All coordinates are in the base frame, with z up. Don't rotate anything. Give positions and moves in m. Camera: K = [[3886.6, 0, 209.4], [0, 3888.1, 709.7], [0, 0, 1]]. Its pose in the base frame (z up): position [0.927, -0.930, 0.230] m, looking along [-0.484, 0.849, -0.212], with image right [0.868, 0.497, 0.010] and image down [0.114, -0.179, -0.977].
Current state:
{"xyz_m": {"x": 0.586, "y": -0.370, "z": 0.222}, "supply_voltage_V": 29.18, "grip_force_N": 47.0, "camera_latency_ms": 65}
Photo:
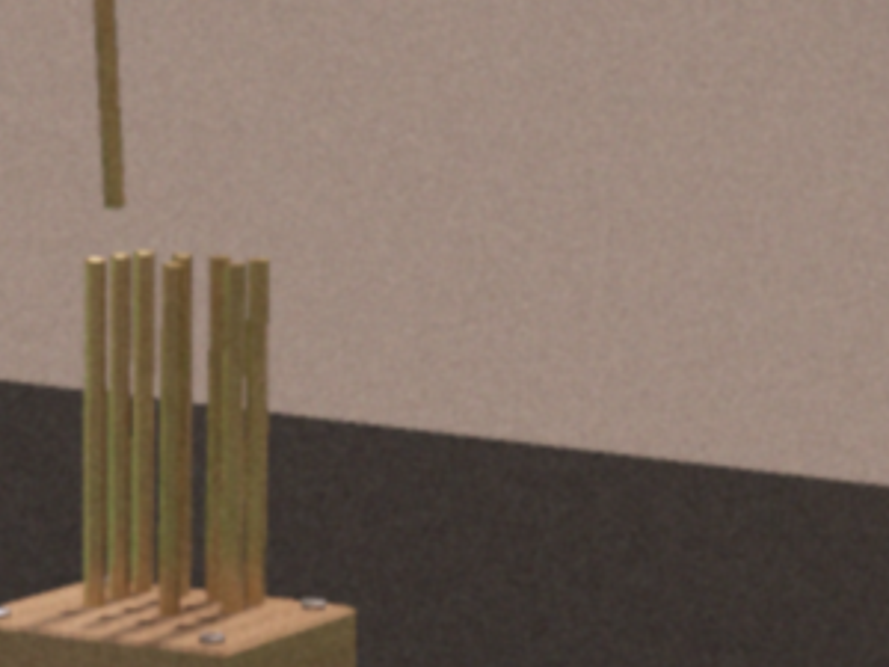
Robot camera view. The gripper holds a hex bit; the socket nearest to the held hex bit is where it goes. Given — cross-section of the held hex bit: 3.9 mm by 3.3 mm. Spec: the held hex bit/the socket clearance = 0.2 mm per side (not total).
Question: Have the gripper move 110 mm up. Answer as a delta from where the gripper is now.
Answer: {"x": 0.000, "y": 0.000, "z": 0.110}
